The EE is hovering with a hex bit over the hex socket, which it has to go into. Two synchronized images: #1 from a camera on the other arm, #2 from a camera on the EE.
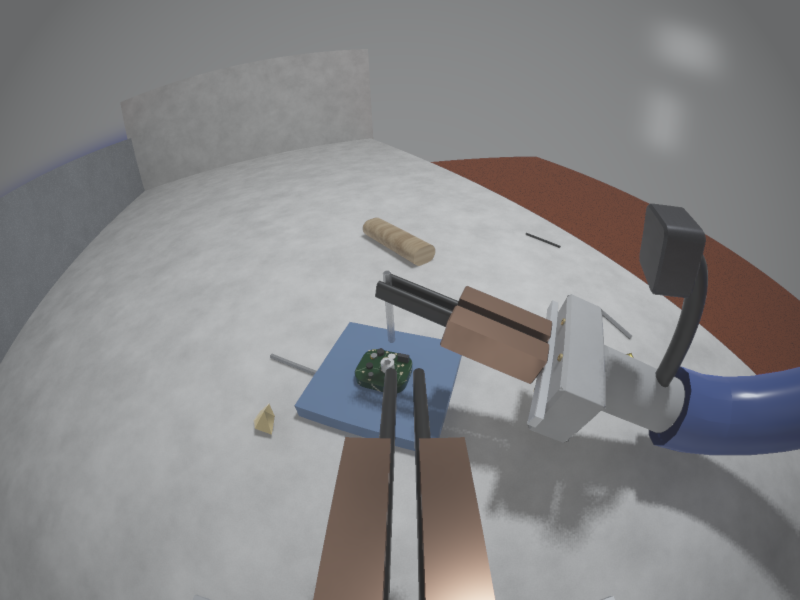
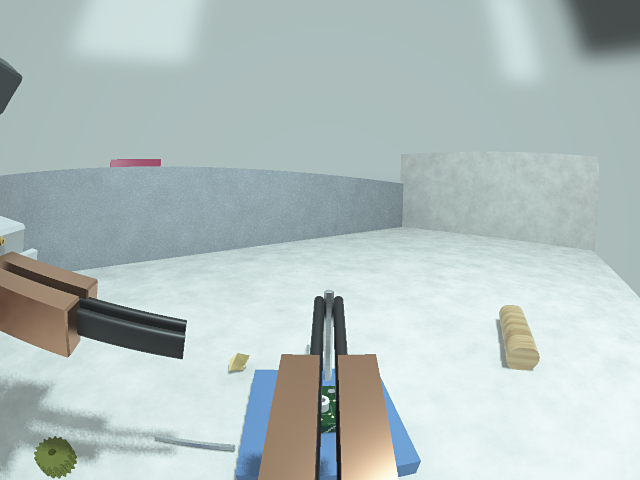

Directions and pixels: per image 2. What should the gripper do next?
Turn the hex bit 7 degrees counterclockwise, as seen from its upper end. Shift the hex bit 3.6 mm left and 3.7 mm away from the camera. Then slide it straight in.

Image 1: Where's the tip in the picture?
(391, 340)

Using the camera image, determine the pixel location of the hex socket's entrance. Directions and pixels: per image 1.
(387, 362)

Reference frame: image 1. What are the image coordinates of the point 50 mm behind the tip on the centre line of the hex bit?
(387, 287)

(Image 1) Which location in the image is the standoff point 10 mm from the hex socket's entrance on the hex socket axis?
(386, 353)

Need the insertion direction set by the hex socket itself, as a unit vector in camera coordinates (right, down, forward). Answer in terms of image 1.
[0.04, 0.81, 0.59]

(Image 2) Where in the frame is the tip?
(327, 379)

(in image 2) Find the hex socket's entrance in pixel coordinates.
(321, 399)

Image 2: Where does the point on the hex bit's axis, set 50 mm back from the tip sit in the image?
(328, 311)

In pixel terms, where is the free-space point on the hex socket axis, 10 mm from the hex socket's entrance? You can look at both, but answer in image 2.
(321, 389)

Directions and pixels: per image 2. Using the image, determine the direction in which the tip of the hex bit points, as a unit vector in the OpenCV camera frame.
[-0.01, 0.99, 0.15]

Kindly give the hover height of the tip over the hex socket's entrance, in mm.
22.3 mm

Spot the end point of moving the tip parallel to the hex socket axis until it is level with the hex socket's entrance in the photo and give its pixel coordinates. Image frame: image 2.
(326, 403)

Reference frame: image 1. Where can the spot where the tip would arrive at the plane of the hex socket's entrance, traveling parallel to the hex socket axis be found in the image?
(393, 360)

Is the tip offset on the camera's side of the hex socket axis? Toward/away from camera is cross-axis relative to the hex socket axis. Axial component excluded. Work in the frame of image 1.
No

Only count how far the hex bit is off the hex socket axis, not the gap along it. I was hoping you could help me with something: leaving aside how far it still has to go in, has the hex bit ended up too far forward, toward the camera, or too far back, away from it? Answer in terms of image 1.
back
